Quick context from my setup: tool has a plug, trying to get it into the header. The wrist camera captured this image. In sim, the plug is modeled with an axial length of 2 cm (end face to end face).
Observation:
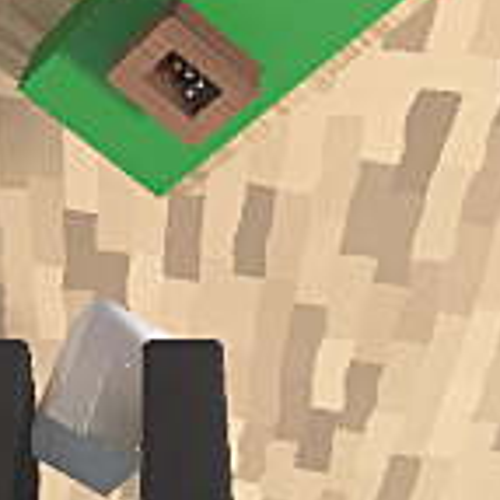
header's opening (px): [182, 85]
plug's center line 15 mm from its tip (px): [87, 425]
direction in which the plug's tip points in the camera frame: [0.24, -0.63, 0.74]
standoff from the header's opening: 54.6 mm
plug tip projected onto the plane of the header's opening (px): [181, 86]
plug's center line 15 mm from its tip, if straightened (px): [96, 425]
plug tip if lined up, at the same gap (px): [122, 328]

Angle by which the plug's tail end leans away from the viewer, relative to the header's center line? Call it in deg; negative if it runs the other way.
+1.6

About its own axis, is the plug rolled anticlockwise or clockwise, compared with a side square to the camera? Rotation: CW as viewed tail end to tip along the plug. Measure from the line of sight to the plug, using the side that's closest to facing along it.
clockwise

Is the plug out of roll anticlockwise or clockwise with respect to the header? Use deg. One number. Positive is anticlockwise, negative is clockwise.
+9.1

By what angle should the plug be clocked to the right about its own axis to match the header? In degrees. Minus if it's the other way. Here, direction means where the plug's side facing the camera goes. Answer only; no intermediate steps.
+9.1

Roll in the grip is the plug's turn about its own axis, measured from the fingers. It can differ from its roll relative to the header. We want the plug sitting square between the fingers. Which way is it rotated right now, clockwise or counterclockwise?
Right now it's rotated clockwise, by 30.2°.

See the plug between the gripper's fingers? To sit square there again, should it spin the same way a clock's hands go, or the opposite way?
It should spin the opposite way to a clock's hands, by 30.2°.

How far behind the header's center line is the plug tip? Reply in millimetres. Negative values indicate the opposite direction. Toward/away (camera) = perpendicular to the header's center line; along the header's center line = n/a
+0.2
